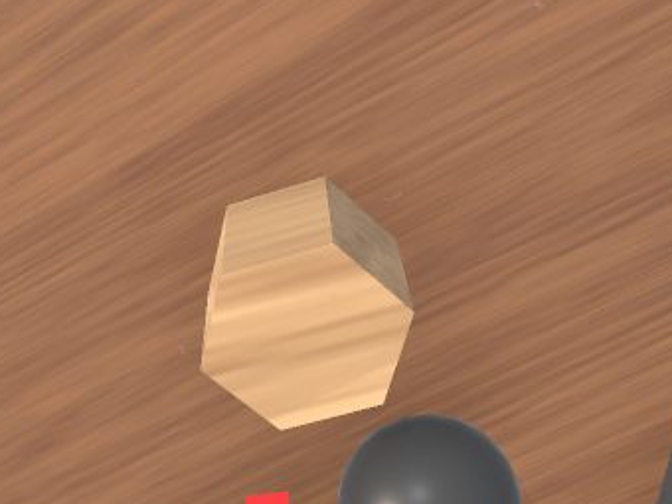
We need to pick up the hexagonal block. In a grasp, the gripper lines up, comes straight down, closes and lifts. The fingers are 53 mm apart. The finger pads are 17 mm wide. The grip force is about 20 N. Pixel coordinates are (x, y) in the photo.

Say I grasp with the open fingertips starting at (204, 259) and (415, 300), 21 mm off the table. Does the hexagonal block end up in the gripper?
Yes.
